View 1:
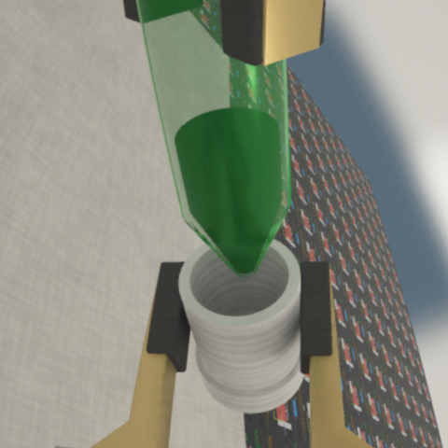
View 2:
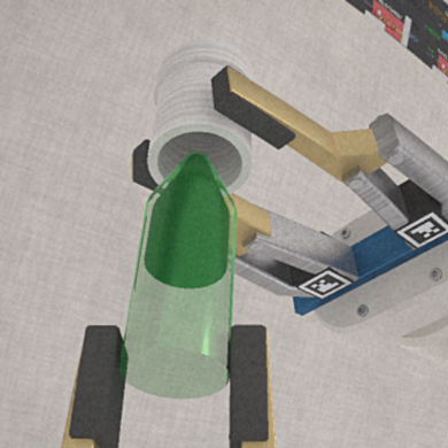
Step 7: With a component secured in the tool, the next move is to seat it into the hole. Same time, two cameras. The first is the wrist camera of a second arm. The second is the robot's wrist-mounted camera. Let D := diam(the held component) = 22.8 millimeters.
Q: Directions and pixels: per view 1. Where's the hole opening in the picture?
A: (238,275)
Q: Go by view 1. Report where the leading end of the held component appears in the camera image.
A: (245,268)
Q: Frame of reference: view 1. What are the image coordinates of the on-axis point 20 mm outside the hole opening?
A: (229,211)
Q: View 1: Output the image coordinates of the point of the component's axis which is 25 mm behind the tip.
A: (233,183)
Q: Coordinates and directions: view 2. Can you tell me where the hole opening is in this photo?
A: (199,164)
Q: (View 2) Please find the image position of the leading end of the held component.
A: (197,158)
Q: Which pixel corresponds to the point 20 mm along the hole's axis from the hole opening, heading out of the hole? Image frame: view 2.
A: (195,216)
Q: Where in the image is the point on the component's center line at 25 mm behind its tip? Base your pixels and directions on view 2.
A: (189,225)
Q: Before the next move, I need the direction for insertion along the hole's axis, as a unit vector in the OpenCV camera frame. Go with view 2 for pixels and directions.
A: [0.01, -0.86, 0.51]
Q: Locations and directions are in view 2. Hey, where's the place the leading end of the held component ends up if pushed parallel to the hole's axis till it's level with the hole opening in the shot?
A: (197,157)
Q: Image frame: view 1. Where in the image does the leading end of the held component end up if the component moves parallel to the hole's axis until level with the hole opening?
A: (245,269)
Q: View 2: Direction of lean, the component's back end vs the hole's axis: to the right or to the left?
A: Left
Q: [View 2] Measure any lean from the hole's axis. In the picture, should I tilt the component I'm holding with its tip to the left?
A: Yes
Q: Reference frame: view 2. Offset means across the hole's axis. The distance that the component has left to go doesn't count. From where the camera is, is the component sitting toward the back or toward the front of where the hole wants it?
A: front
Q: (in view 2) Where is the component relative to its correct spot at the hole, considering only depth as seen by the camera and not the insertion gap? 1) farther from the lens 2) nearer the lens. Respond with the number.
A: 2
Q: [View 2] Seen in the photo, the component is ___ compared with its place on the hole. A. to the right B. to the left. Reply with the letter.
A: B
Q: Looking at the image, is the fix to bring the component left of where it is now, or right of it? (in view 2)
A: The fix is to bring it right.
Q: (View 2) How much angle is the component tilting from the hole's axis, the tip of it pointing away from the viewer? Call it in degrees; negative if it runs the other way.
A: -0.3
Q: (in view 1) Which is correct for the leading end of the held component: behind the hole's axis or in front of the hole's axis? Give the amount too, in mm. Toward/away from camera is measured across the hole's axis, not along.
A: 1.7 mm behind
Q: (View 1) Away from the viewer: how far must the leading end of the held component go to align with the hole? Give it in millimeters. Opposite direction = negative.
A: -1.7
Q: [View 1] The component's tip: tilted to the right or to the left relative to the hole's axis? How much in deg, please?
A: 1.0° right
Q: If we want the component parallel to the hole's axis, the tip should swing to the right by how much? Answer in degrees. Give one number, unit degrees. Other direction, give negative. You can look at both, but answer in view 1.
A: -1.0
